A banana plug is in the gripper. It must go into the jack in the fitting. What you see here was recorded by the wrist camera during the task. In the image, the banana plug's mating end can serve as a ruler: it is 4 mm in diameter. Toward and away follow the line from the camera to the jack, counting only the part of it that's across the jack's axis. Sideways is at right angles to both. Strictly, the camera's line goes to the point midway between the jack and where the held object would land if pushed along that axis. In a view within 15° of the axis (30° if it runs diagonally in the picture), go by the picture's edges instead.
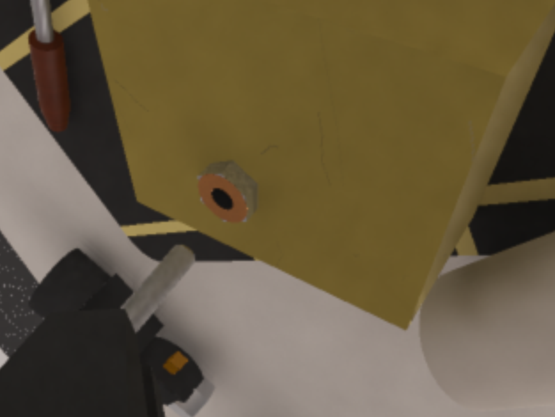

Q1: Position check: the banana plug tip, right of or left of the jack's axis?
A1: right
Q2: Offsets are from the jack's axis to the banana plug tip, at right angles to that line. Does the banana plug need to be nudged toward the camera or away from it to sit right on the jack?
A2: Toward it
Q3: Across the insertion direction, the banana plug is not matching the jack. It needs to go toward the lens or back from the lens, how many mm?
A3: Toward the lens, 2.0 mm.
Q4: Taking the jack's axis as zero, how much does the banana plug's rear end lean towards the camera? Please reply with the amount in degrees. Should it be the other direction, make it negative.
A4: -1
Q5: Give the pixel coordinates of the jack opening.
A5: (222, 198)
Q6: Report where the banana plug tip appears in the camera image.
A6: (186, 252)
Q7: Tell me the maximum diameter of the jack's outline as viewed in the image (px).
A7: 27
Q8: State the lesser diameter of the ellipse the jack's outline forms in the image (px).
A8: 15
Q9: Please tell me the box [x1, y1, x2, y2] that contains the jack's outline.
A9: [211, 187, 233, 209]
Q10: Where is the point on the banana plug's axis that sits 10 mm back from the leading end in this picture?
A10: (147, 297)
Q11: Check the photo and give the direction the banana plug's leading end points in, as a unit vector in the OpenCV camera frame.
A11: [0.53, -0.73, 0.42]
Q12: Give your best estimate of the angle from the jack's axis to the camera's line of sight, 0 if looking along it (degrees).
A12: 55
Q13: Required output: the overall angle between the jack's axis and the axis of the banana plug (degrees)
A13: 2
